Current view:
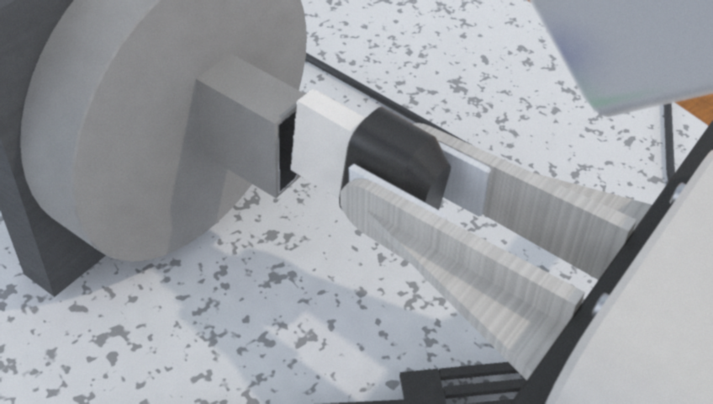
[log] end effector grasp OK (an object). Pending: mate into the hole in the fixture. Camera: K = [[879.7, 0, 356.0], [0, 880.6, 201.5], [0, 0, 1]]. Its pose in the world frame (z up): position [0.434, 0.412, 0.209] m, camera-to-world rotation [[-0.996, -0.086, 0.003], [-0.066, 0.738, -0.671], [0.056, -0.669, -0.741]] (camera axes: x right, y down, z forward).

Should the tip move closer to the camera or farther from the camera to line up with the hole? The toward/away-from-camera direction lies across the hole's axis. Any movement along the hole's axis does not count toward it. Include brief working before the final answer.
Tip at (305, 126), hole at (292, 148)
Gap along the axis ≈ 2.2 mm
Pushed straight in, it lands at (298, 122)
Its miss has a component of 7.6 px closer to the camera
Scale that way ≈ 1.86 px/mm
Offset = 7.6 / 1.86 = 4.1 mm
Answer: farther
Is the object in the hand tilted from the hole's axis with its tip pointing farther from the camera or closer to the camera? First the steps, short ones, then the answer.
Tip at (305, 126)
30 mm back along its center line: (408, 186)
If it were straight, that would be at (407, 183)
The difference has a component of 2.2 px farther from the camera
At about 1.42 px/mm, that's 2.2 / 1.42 = 1.5 mm
Its rear end leans asin(1.5 / 30) = 3° that way, so its tip points closer to the camera
Answer: closer
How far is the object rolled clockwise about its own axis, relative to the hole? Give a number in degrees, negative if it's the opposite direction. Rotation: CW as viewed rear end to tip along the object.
+3
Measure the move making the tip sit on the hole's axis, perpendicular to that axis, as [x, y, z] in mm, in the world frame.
[1.3, 2.0, -7.2]
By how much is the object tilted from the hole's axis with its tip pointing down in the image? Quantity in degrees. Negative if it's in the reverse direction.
-1
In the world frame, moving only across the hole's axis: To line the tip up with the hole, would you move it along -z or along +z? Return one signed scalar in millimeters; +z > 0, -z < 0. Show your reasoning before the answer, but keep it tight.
Move down in the image ≈ 6.4 mm, along [0.42, 0.65, -0.63]
Move farther from the camera ≈ 4.1 mm, along [-0.34, -0.53, -0.78]
z: 6.4 × -0.63 + 4.1 × -0.78 = -7.2 mm
Answer: -7.2
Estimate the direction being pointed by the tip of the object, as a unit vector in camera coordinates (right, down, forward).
[-0.81, -0.49, 0.31]
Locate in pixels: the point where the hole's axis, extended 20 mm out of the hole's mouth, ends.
(357, 186)
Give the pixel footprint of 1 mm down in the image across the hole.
4.1
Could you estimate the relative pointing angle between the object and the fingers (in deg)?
5°
